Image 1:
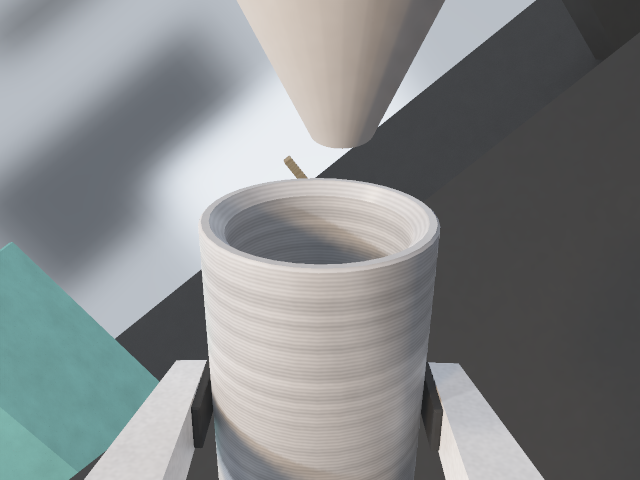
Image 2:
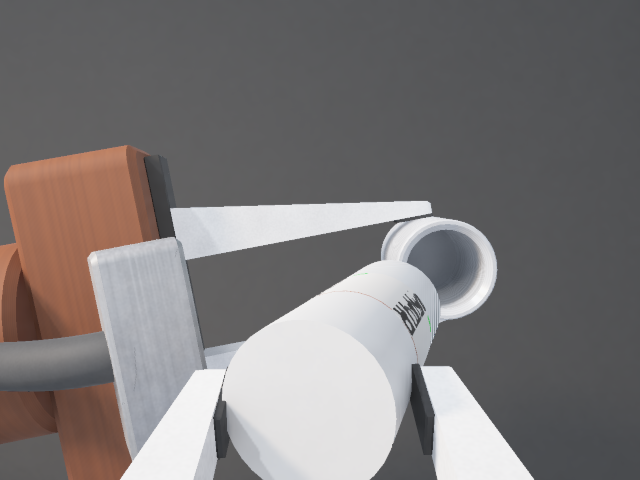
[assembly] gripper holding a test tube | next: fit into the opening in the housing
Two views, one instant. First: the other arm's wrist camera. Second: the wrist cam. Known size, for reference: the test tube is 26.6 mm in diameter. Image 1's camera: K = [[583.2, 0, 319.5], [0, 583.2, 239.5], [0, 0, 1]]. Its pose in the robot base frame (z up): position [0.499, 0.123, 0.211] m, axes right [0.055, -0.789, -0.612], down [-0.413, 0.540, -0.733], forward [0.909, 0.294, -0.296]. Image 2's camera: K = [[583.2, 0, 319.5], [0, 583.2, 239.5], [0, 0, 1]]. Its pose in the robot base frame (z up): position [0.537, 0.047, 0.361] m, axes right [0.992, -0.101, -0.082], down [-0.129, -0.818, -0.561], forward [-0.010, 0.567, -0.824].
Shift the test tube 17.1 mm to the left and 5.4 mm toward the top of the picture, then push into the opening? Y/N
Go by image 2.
No. That move goes the wrong way. Swing the test tube's tail end 16° to the right, pivoting on its tip. Move the test tube 17.1 mm to the right and 5.4 mm toward the top of the picture. Then guide it straight in.

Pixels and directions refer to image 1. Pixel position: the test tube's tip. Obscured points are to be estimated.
[341, 131]

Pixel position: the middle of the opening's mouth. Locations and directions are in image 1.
[319, 215]

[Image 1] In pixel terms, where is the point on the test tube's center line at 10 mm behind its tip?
[341, 36]

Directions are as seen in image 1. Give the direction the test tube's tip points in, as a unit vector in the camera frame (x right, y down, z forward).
[0.03, 0.76, 0.65]

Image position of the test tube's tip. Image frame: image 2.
[403, 293]

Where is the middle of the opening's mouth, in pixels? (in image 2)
[447, 270]

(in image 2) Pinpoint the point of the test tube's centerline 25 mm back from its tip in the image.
[390, 309]

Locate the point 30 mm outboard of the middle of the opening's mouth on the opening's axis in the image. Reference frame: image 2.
[469, 282]

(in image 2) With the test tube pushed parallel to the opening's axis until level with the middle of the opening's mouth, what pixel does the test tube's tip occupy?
[396, 286]

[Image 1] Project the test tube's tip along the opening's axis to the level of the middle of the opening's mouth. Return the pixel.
[338, 273]
